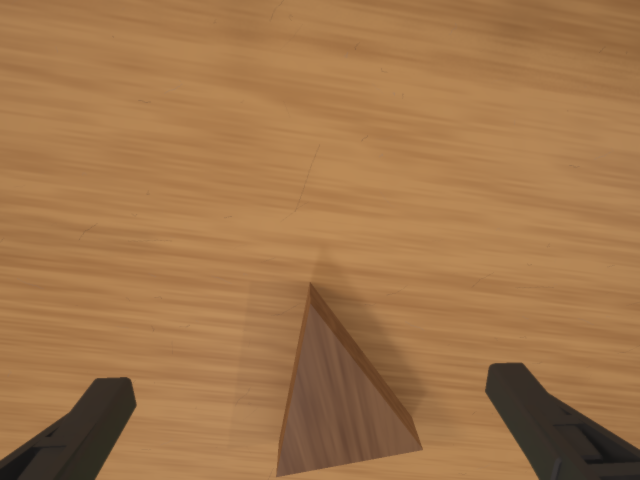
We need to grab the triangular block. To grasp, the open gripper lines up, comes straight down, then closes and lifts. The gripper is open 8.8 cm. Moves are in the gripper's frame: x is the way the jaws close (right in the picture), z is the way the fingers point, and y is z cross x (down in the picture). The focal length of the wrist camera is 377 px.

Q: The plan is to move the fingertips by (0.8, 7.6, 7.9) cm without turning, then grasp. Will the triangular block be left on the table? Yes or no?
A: No

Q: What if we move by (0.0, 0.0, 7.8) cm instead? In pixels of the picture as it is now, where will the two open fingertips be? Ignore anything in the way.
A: (210, 266) and (407, 260)

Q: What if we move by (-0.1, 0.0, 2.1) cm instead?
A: (162, 341) and (451, 331)
